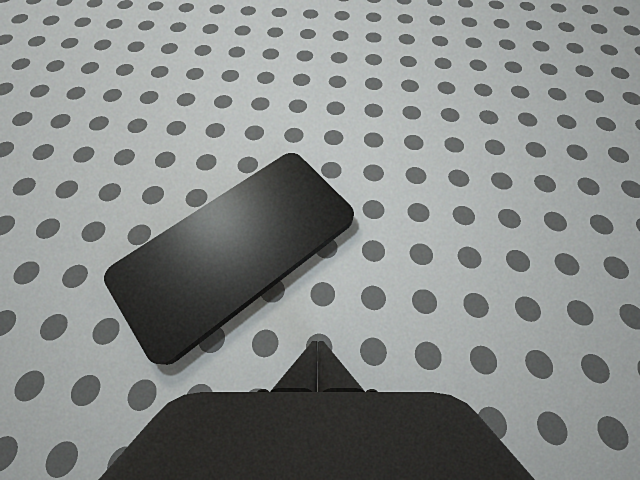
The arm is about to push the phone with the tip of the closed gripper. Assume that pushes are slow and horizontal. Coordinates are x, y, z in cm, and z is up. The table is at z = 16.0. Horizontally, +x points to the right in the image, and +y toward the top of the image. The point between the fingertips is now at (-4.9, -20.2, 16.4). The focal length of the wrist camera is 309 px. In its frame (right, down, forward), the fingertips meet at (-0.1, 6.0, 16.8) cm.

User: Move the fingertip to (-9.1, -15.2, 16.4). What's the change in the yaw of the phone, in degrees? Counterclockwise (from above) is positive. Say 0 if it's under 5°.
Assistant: 0

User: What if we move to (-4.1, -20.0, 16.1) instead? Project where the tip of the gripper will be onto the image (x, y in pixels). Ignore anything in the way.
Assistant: (332, 347)
